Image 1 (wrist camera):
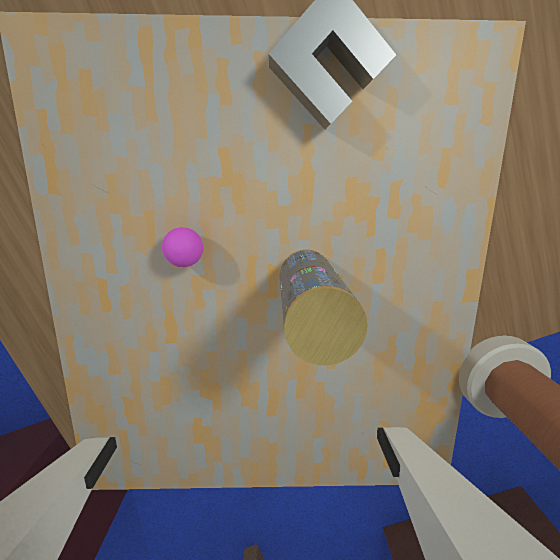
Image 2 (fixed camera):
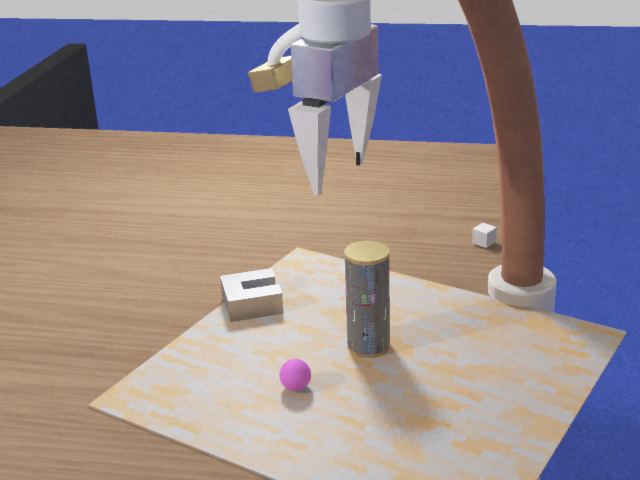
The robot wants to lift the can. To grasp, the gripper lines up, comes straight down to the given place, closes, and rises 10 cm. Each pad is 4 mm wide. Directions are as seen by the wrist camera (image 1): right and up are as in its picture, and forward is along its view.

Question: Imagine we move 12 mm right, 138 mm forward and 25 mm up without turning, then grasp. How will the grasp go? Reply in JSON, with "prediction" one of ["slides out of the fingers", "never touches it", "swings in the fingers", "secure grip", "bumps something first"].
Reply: {"prediction": "bumps something first"}
